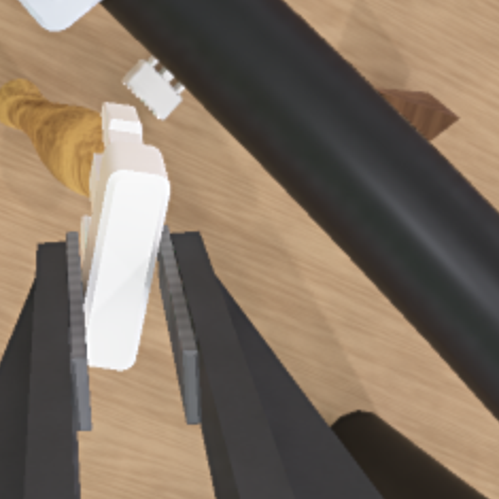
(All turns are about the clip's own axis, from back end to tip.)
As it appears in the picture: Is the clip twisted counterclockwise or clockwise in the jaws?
clockwise
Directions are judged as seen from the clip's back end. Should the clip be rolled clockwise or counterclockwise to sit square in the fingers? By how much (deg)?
counterclockwise, 14°
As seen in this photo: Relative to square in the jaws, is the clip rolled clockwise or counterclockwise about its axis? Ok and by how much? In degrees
clockwise, 14°
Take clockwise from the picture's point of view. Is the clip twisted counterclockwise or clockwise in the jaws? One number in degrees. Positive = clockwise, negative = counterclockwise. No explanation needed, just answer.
14
